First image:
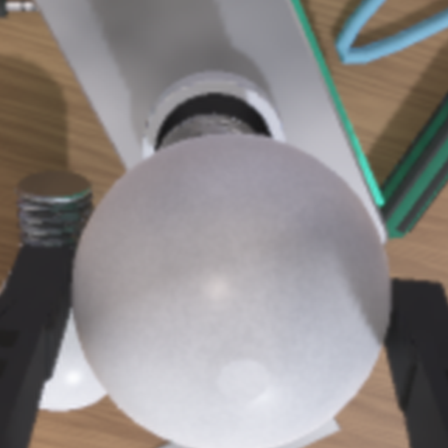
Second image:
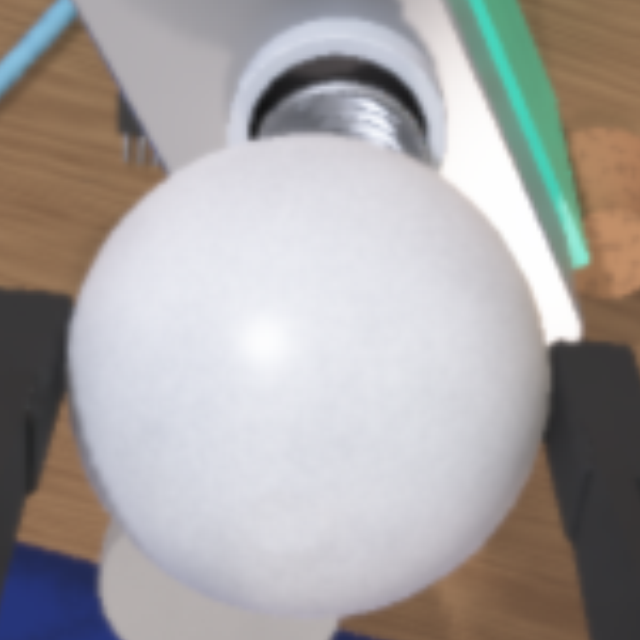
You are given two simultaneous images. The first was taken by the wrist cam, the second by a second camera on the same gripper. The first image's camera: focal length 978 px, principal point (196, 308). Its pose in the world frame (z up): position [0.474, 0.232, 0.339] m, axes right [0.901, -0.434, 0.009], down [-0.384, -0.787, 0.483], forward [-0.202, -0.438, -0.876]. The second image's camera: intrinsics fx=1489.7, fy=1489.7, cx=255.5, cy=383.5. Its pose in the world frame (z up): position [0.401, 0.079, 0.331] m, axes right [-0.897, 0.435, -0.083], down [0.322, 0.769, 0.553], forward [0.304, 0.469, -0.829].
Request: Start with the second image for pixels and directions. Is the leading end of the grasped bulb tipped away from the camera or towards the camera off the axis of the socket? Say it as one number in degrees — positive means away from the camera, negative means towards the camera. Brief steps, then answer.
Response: If it were straight, the grasped bulb would be seen about 25° from end-on
It's seen about 25° from end-on
Its tail end leans 25 - 25 = 0°
Final answer: 0
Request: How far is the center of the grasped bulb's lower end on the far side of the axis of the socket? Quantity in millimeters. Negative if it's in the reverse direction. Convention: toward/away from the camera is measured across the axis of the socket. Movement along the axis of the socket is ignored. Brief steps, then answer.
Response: The second image: leading end at (341, 162), socket at (337, 141)
The first image: leading end at (211, 167), socket at (214, 151)
Let g be the gap along the axis, d the offset away from the second image's camera, and s the offset to the right in the second image
s ≈ 0.8 mm
In the second image it looks 2.9 mm out along the axis: 0.41 g + 0.91 d = 2.9
In the first image it looks 3.5 mm out along the axis: 0.34 g - 0.93 d - 0.12 s = 3.5
Solving: g = 8.6 mm, d = -0.7 mm
Final answer: -0.7
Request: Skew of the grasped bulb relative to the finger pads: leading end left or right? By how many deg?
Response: right, 4 degrees
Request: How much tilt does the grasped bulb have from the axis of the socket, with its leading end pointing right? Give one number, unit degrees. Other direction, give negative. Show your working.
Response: Leading end at (341, 162)
50 mm back along its center line: (312, 339)
If it were straight, that would be at (326, 346)
The difference has a component of 14.3 px left
At about 8.57 px/mm, that's 14.3 / 8.57 = 1.7 mm
Its tail end leans asin(1.7 / 50) = 2° that way, so its leading end points right
Final answer: 2
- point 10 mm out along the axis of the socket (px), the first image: (215, 166)
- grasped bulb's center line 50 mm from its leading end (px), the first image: (227, 271)
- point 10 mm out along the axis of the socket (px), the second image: (335, 170)
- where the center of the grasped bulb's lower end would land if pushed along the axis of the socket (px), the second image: (343, 137)
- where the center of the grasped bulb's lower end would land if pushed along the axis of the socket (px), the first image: (210, 154)
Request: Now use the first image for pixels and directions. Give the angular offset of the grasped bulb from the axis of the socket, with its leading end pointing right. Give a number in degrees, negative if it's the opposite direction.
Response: -2
